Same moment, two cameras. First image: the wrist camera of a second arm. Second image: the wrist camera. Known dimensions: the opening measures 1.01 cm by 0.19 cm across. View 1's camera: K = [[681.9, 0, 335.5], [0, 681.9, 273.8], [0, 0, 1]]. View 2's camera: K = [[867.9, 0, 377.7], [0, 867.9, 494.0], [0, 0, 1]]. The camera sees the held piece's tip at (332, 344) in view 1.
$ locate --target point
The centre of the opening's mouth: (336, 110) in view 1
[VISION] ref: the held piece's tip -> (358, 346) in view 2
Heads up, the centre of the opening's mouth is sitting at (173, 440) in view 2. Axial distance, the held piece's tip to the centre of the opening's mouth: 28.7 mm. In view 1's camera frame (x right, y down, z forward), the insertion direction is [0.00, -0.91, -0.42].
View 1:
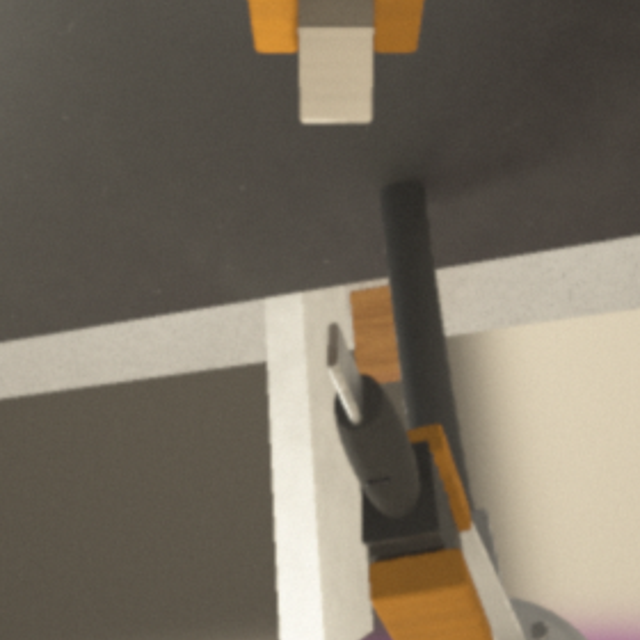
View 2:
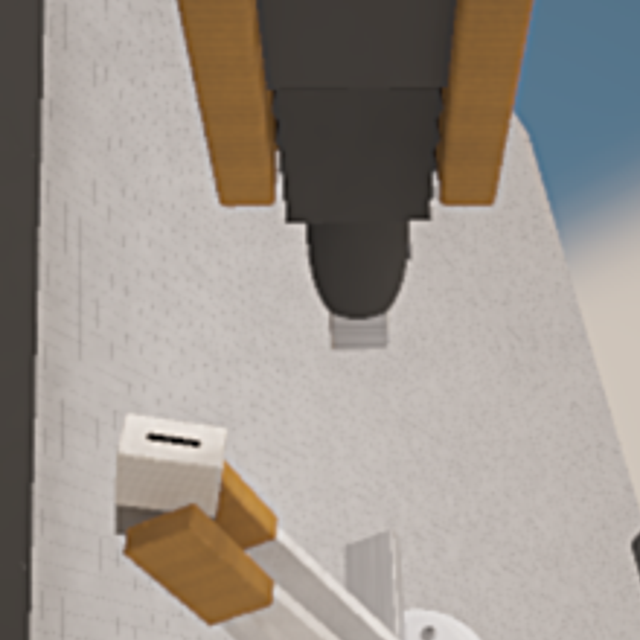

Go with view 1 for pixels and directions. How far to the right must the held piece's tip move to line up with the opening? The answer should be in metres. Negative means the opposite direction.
+0.0006
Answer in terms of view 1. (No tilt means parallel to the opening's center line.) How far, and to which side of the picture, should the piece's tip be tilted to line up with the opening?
17.8° to the right
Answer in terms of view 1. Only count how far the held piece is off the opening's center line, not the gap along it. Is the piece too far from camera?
No
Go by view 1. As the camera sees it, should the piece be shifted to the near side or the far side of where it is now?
the far side
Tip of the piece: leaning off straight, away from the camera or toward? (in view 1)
Toward
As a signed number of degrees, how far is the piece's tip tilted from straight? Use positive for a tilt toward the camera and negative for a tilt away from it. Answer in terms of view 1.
+13.1°
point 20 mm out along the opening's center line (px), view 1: (336, 220)
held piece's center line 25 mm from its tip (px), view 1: (377, 446)
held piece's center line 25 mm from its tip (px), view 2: (358, 248)
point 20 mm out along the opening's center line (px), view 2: (181, 358)
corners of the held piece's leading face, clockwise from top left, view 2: (332, 342), (385, 341), (385, 349), (332, 350)
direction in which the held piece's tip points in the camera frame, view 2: [-0.01, 0.42, 0.91]
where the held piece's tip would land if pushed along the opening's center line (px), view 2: (327, 460)
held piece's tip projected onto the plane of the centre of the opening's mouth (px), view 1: (332, 154)
